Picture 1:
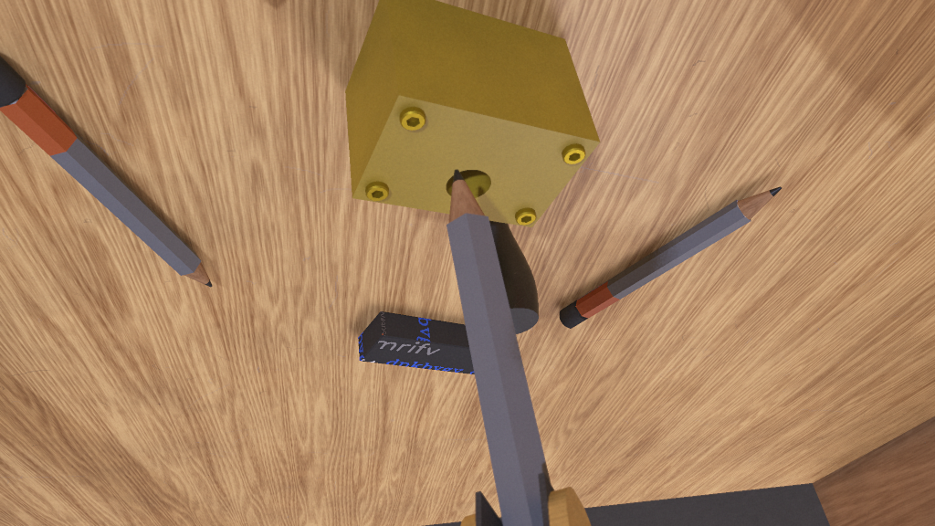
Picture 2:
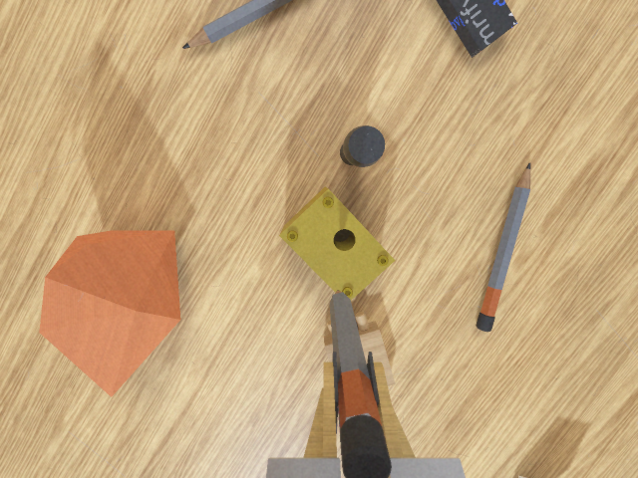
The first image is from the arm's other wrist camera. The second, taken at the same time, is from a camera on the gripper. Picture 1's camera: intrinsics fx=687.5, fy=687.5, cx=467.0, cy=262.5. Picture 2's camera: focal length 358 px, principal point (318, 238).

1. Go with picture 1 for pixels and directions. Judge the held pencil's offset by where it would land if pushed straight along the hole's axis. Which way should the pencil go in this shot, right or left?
It should go right.
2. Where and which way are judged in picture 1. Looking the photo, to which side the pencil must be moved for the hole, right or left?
Right
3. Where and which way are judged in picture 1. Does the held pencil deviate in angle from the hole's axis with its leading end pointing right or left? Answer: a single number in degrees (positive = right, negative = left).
-1.4
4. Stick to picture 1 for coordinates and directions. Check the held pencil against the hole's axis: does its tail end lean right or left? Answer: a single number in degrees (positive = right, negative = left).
+1.4
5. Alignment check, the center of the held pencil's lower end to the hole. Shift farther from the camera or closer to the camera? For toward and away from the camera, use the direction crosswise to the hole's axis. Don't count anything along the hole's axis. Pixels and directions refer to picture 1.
farther
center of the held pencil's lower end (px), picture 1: (456, 170)
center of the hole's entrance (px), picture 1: (468, 185)
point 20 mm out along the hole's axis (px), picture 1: (479, 242)
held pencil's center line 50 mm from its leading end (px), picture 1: (495, 356)
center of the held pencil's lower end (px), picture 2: (338, 290)
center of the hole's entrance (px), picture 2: (344, 240)
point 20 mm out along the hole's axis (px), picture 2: (348, 246)
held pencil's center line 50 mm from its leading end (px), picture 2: (344, 329)
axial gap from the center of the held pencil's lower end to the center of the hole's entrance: 16 mm
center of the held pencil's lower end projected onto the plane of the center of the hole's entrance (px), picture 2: (335, 282)
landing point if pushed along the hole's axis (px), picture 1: (447, 121)
